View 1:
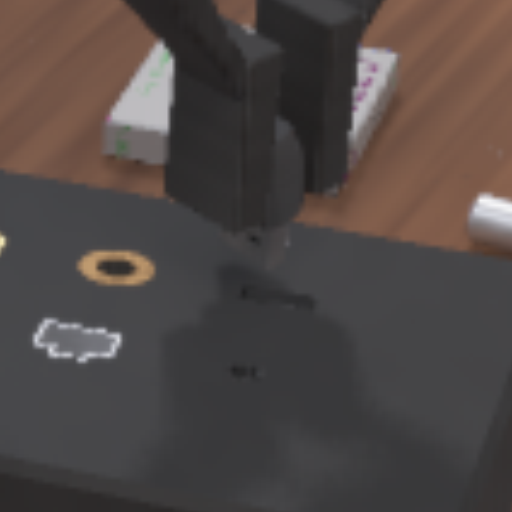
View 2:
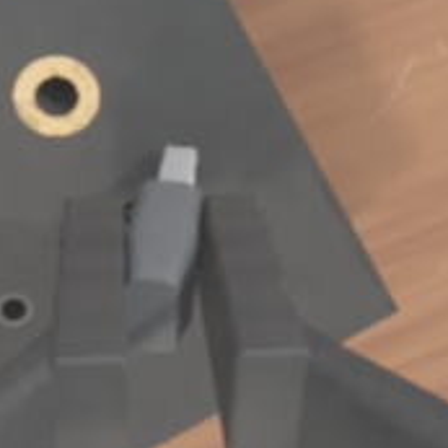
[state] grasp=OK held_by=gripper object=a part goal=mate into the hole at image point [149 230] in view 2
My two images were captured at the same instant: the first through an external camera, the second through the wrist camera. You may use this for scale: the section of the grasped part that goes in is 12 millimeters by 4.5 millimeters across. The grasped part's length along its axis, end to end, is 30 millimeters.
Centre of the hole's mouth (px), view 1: [278, 297]
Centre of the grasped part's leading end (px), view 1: [250, 247]
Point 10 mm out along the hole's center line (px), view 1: [283, 244]
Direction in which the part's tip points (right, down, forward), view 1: [0.13, 0.71, 0.69]
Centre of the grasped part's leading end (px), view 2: [179, 179]
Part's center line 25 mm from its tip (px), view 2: [157, 289]
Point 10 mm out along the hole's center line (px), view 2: [156, 263]
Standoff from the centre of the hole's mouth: 3 mm
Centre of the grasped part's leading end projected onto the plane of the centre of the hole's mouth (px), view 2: [176, 170]
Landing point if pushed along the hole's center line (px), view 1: [248, 265]
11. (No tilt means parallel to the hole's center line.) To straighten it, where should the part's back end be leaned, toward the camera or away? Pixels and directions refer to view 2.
It should be leaned toward the camera.
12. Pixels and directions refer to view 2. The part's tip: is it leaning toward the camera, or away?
toward
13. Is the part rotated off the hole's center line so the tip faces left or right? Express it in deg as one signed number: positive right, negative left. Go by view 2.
16
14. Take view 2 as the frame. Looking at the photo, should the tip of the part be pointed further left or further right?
It should be pointed further left.
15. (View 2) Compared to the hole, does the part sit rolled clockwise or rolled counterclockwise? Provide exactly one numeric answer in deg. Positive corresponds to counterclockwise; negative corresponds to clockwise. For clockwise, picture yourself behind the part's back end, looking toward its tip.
-31
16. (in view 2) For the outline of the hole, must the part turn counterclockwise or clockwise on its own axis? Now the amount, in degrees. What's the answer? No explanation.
Counterclockwise, 31 degrees
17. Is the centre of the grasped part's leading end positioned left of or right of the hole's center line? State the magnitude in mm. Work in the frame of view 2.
Right, 7 mm
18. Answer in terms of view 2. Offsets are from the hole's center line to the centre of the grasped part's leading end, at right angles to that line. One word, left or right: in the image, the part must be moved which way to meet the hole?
left
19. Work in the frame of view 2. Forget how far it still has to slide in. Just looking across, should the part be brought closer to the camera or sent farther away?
farther away
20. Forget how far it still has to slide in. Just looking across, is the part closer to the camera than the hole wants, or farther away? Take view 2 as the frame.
closer
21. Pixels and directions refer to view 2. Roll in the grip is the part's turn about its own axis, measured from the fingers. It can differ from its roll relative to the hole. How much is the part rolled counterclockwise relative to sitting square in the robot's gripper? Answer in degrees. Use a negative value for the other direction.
1
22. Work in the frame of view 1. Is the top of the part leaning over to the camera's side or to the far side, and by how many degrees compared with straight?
To the camera's side, 17 degrees.
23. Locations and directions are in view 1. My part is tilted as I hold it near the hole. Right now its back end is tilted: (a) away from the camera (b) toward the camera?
b
